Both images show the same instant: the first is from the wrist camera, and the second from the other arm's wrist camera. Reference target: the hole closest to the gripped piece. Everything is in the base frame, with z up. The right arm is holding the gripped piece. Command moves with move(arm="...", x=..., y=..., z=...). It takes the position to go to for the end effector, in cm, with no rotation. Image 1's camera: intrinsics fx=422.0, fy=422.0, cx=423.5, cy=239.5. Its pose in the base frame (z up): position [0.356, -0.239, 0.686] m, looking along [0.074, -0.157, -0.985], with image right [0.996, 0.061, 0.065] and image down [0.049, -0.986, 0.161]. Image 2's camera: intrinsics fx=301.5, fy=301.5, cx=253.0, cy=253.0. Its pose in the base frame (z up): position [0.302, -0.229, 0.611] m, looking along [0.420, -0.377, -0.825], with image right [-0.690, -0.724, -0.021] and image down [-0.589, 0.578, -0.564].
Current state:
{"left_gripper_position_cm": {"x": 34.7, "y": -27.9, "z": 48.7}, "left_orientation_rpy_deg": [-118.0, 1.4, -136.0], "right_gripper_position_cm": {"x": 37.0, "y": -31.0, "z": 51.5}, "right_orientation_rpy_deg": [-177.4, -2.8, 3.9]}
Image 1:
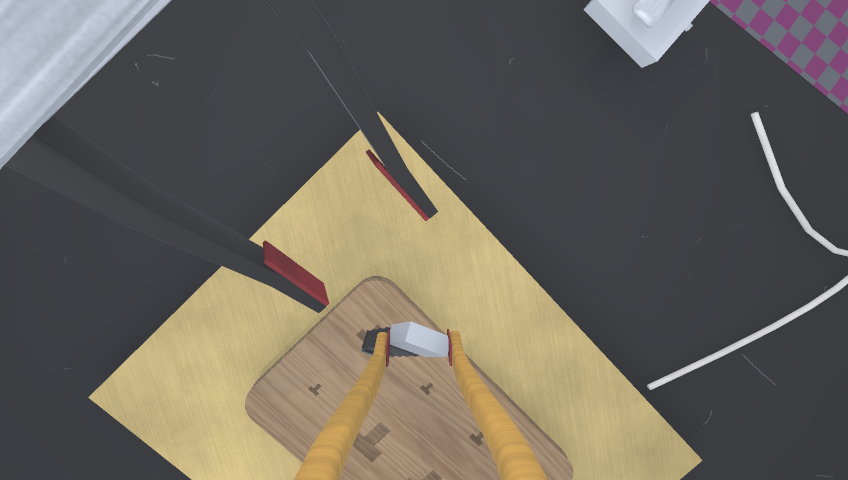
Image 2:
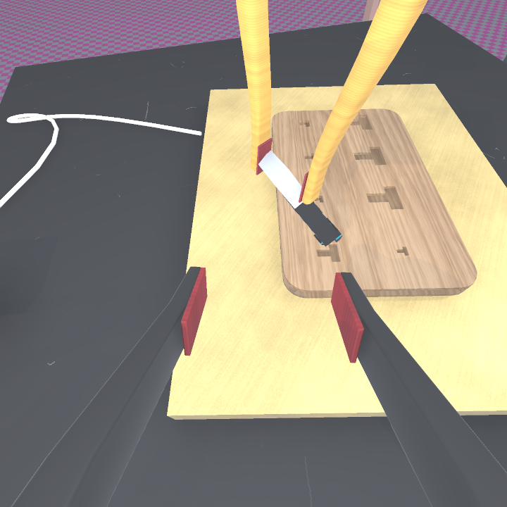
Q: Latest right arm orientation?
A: [-177.4, -2.8, 3.9]
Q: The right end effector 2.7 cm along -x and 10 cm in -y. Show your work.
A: Now at {"x": 37.0, "y": -31.0, "z": 51.5}
Move by {"x": -2.7, "y": -10.0, "z": 0.0}
x: 37.0 - 2.7 = 34.3
y: -31.0 - 10.0 = -41.0
z: 51.5 + 0.0 = 51.5
=> move(arm="right", x=34.3, y=-41.0, z=51.5)
